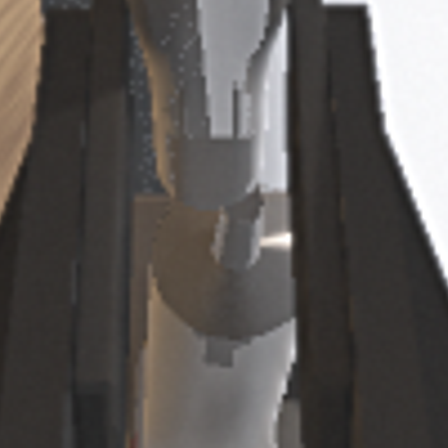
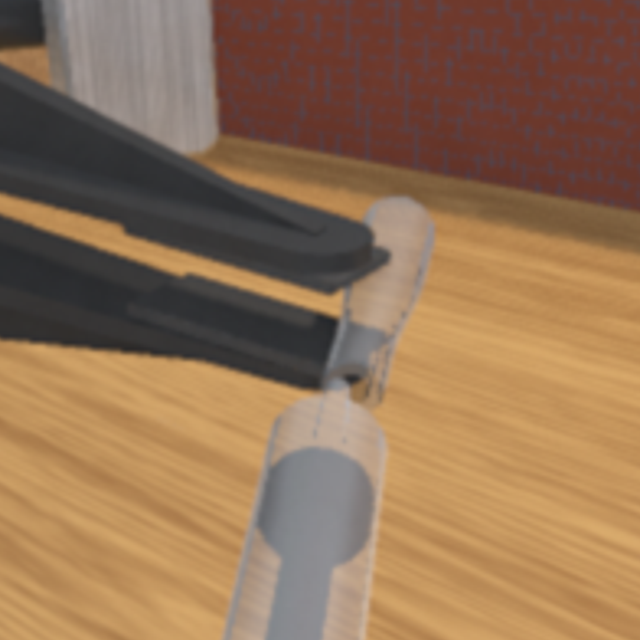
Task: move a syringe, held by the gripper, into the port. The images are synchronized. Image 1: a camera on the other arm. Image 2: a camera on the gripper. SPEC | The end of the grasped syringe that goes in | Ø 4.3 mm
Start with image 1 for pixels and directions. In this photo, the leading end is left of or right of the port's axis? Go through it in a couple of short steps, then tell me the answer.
Leading end at [243, 203], port at [210, 161]
Gap along the axis ≈ 6.4 mm
Pushed straight in, it lands at [244, 176]
Its miss has a component of 34.2 px right
Scale that way ≈ 11.81 px/mm
Offset = 34.2 / 11.81 = 2.9 mm
Final answer: Right
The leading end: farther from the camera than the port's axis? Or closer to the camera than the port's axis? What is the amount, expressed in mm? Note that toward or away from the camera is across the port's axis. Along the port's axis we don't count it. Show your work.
Image 1: leading end at [243, 203], port at [210, 161]
Image 2: leading end at [337, 390], port at [352, 389]
Let g be the gap along the axis, d the offset away from image 1's camera, and s the offset to the right in image 1
s ≈ 2.9 mm
In image 1 it looks 3.7 mm out along the axis: 0.38 g - 0.92 d + 0.02 s = 3.7
In image 2 it looks -2.0 mm across the axis (right is positive): 0.97 d - 0.25 s = -2.0
Solving: g = 6.4 mm, d = -1.3 mm
Final answer: 1.3 mm closer
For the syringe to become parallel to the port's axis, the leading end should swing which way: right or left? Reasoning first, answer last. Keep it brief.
Leading end at [243, 203]
50 mm back along its center line: [220, 351]
If it were straight, that would be at [239, 373]
The difference has a component of 20.0 px left
At about 9.33 px/mm, that's 20.0 / 9.33 = 2.1 mm
Its back end leans asin(2.1 / 50) = 2° that way, so its leading end points right
Final answer: Left
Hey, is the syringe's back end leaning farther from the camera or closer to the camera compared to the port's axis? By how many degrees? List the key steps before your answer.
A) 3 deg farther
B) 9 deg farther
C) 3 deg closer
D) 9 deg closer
Leading end at [243, 203]
50 mm back along its center line: [220, 351]
If it were straight, that would be at [239, 373]
The difference has a component of 22.3 px farther from the camera
At about 9.01 px/mm, that's 22.3 / 9.01 = 2.5 mm
Its back end leans asin(2.5 / 50) = 3° that way, so its leading end points closer to the camera
Final answer: A
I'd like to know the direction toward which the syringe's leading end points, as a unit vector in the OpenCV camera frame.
[0.12, -0.41, -0.90]
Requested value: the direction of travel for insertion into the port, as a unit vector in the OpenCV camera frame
[0.08, -0.46, -0.89]
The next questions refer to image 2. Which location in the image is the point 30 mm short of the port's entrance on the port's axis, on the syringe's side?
[323, 492]
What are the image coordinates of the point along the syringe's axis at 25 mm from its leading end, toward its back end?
[321, 485]
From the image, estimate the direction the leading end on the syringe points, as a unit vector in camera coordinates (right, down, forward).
[0.07, -0.62, 0.78]
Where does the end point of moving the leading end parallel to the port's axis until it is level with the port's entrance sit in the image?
[343, 370]
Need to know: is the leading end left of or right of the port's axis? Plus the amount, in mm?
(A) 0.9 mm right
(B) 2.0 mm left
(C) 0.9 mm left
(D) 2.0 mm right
B
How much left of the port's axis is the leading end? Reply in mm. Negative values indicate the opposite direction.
2.0
